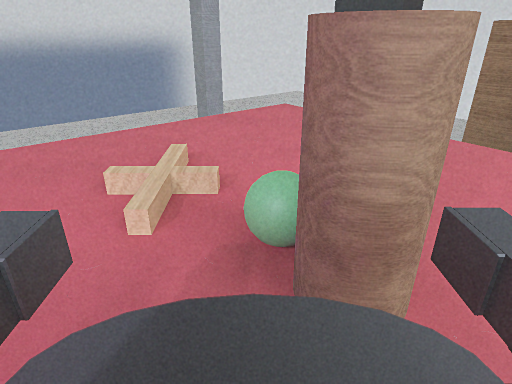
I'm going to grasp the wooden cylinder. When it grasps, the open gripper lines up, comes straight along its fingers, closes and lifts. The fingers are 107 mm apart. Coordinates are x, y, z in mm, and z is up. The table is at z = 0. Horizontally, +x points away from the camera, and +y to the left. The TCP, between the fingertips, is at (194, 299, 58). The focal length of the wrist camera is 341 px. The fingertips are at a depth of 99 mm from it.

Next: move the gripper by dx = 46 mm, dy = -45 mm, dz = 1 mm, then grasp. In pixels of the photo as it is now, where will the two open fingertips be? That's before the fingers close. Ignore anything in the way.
(233, 171) and (493, 170)

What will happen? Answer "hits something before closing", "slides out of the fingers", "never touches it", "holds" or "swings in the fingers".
holds

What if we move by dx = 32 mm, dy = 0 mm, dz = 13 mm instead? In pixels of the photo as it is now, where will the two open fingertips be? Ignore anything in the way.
(102, 157) and (401, 155)

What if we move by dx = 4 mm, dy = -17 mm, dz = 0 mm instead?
(131, 229) and (488, 226)

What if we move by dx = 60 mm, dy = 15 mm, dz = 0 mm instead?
(100, 163) and (338, 161)
